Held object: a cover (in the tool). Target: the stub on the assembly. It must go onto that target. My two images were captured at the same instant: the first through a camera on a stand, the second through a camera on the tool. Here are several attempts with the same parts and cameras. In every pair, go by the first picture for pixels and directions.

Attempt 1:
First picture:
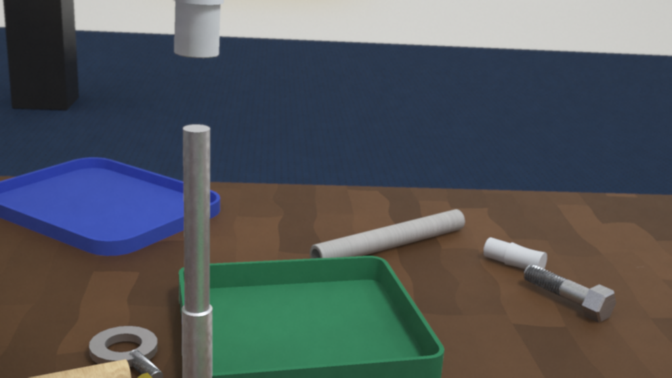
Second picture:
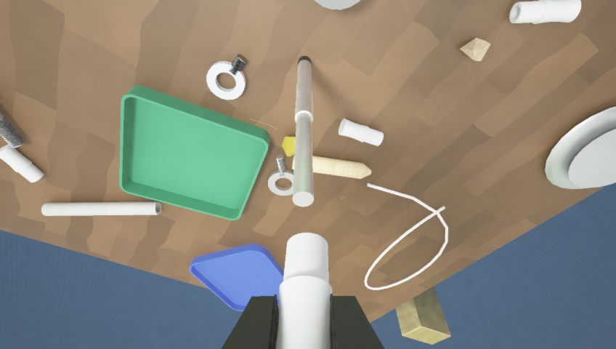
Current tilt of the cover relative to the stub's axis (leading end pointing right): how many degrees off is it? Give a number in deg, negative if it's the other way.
-2
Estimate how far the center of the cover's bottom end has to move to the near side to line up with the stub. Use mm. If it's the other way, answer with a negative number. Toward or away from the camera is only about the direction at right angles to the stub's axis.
-4
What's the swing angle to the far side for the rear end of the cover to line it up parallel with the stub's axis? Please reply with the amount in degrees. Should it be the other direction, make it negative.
-1
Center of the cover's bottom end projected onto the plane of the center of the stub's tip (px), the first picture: (196, 131)
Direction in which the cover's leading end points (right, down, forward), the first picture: [-0.09, 0.94, 0.32]

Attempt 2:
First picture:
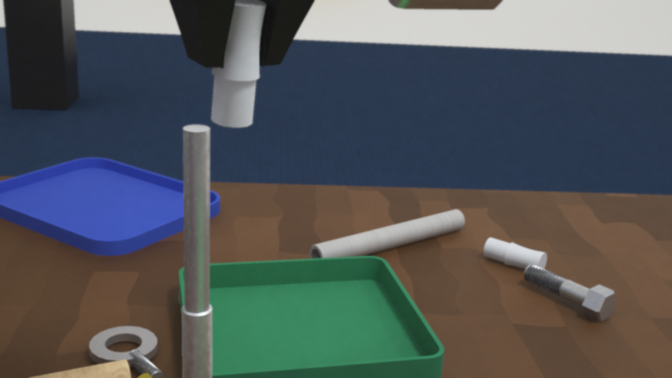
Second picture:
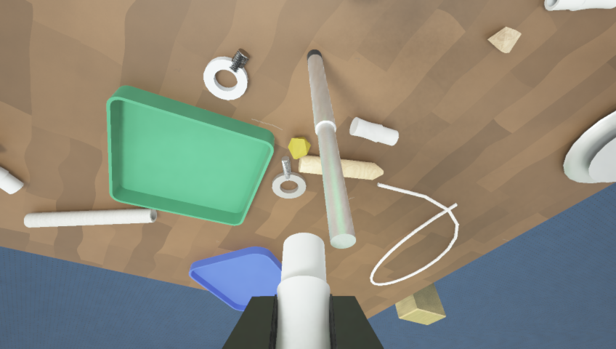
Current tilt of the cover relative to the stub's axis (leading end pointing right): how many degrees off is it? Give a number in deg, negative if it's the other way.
-4
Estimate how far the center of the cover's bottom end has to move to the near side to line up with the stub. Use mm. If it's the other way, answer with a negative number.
7
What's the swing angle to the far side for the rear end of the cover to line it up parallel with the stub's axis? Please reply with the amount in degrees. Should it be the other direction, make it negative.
2
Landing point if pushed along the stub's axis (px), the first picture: (231, 123)
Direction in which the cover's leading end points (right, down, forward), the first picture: [-0.13, 0.92, 0.37]
